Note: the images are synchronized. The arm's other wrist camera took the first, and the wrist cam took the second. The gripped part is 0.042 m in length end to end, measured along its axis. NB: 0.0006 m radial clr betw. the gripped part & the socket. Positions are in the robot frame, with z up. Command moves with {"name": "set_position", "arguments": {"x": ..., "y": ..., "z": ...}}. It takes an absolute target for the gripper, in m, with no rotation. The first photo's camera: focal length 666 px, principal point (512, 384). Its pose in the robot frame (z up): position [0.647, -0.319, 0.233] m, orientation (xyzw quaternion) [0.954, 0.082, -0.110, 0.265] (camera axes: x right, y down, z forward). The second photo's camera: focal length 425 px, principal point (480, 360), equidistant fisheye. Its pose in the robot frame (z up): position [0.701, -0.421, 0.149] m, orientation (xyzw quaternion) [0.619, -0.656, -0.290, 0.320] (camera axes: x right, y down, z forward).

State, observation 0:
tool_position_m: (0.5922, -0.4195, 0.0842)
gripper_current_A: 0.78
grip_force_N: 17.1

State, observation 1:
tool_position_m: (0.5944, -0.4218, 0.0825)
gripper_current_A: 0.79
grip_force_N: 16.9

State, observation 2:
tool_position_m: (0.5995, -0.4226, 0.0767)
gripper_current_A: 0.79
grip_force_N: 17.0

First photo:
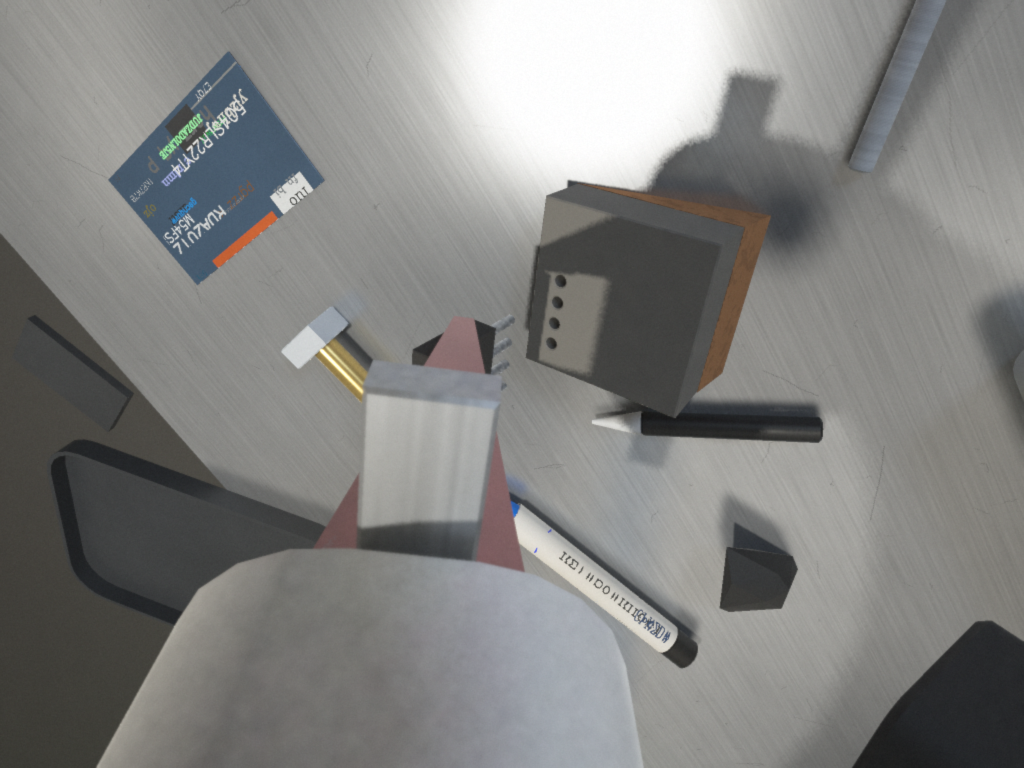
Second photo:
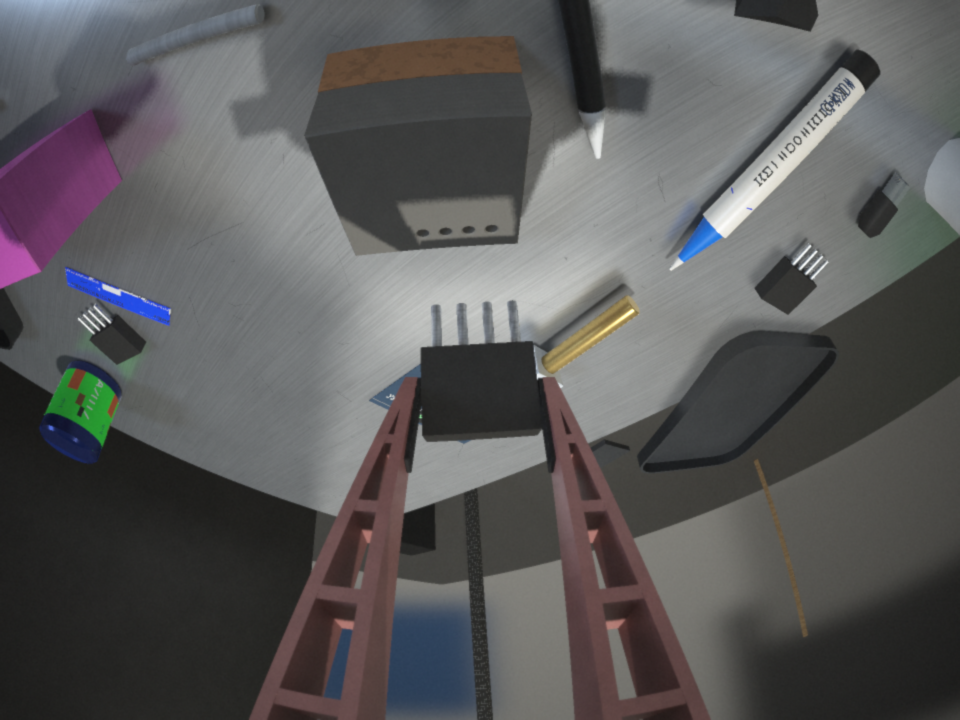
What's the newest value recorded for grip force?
17.0 N

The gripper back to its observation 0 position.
{"name": "set_position", "arguments": {"x": 0.5922, "y": -0.4195, "z": 0.0842}}
